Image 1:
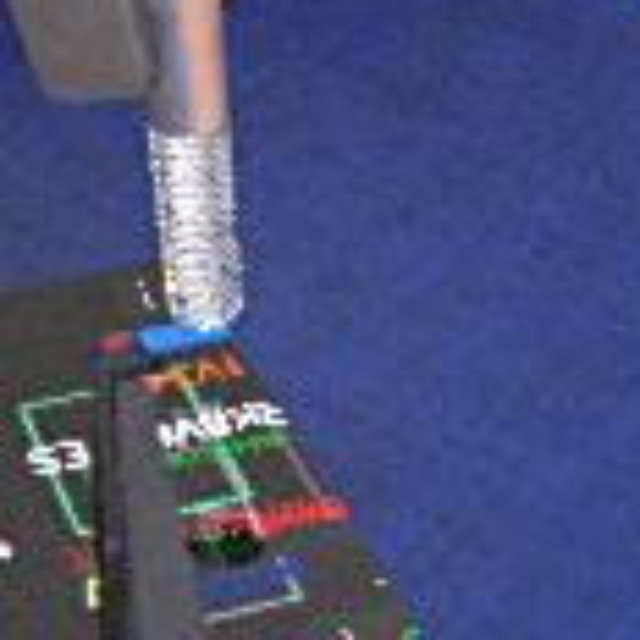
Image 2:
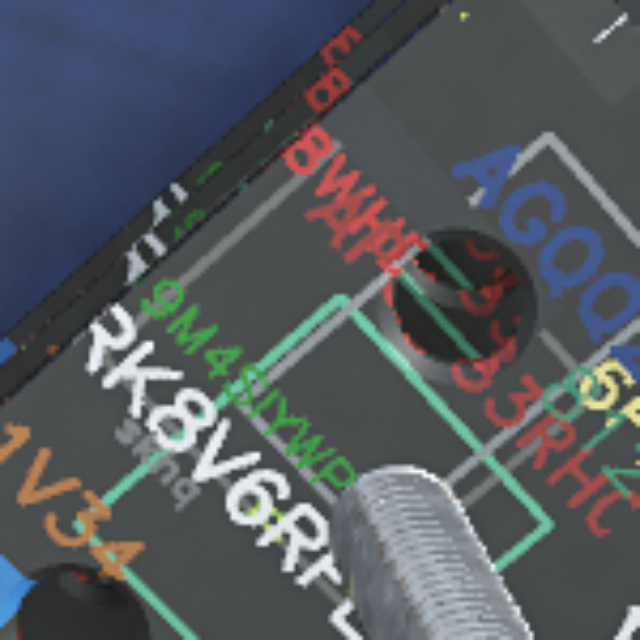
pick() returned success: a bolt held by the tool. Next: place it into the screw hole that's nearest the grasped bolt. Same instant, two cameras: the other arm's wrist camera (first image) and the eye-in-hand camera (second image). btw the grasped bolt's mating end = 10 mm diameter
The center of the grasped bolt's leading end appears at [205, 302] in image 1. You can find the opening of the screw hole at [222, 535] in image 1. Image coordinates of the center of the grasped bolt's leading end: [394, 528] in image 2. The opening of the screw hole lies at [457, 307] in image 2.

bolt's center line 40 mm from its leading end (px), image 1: [183, 70]
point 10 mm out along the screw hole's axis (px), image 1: [224, 482]
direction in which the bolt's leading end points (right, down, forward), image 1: [0.15, 0.62, 0.77]
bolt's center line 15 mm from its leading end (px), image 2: [434, 610]
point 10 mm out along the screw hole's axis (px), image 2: [453, 344]
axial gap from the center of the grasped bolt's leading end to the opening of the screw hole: 37.3 mm
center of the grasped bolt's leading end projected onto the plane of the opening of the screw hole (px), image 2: [417, 365]
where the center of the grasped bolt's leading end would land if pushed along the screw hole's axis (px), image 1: [198, 511]
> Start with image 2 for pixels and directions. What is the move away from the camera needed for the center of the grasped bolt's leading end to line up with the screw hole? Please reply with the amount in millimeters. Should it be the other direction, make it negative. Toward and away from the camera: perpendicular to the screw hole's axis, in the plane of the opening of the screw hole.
-5.3
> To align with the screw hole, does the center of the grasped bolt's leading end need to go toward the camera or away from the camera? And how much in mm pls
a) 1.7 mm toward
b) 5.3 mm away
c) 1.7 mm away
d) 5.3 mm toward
d
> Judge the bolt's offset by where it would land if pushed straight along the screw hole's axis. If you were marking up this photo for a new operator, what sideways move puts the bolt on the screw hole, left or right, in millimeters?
Right, 2.6 mm
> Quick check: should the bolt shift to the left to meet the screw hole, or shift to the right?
It should shift to the right.
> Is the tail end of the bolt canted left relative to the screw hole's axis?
no
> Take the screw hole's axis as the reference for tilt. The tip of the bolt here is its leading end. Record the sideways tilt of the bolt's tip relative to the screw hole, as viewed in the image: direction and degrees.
Left, 13°
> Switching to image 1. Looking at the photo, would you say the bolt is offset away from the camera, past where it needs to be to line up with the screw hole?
Yes
